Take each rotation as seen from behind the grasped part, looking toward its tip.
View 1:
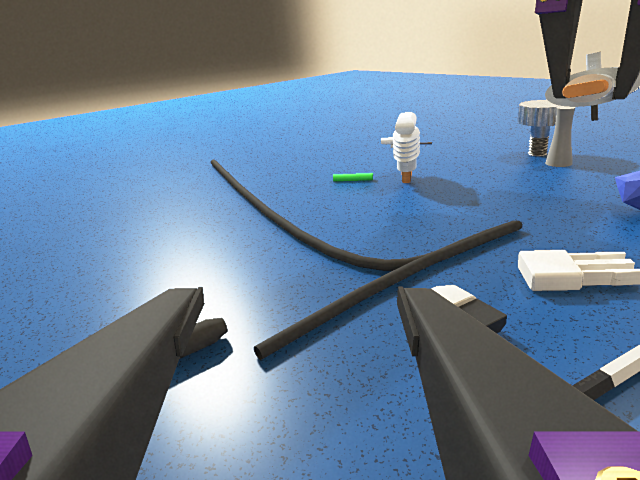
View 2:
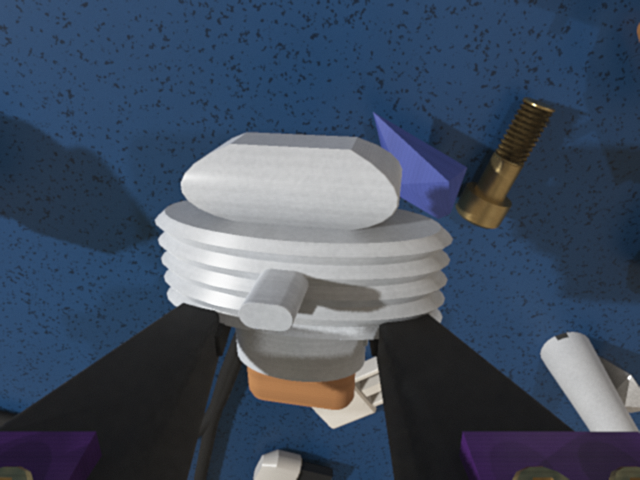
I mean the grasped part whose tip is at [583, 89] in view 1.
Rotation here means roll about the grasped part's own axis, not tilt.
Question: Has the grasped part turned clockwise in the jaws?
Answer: Yes
